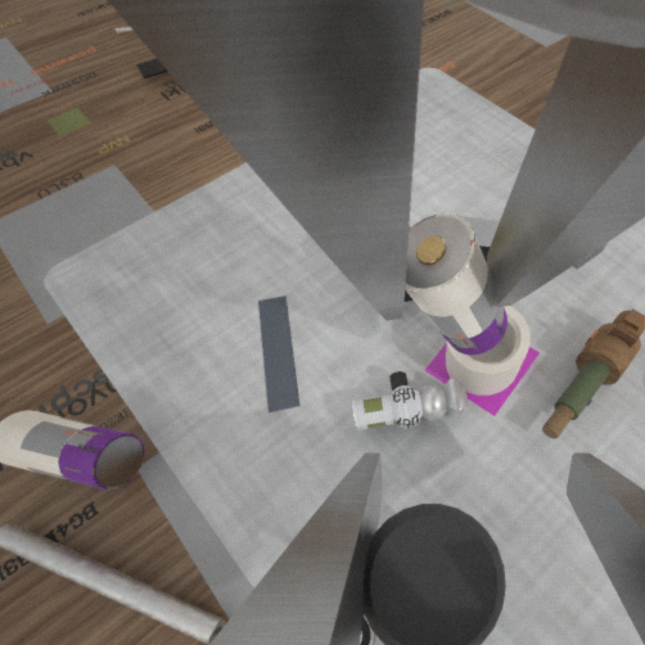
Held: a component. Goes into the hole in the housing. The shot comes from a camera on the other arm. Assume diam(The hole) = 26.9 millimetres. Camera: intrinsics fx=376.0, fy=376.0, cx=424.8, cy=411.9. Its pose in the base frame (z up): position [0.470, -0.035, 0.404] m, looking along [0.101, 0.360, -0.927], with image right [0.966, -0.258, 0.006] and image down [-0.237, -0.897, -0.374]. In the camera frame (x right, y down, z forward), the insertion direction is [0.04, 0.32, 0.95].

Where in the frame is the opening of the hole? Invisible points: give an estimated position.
[488, 335]
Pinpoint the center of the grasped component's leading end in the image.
[476, 325]
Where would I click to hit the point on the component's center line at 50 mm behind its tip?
[431, 251]
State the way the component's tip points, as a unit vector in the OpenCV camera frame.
[0.38, 0.23, 0.90]
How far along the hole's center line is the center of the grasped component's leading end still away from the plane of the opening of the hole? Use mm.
22.3 mm
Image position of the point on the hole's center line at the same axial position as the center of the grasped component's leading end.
[494, 308]
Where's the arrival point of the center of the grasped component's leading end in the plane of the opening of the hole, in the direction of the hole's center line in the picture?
[471, 351]
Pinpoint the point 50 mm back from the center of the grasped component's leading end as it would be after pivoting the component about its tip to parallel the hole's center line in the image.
[492, 231]
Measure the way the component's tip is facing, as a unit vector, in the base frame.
[0.40, 0.02, -0.91]
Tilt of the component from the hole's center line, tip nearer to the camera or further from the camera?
further
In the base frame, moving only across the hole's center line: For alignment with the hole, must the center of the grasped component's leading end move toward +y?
yes
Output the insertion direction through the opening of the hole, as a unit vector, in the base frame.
[0.05, 0.04, -1.00]
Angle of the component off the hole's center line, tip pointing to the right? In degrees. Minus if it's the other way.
19
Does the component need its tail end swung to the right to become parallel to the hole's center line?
yes
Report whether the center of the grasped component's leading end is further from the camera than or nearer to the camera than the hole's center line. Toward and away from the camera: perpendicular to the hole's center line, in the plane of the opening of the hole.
nearer
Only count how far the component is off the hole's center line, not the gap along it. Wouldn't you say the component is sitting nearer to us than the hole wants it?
Yes
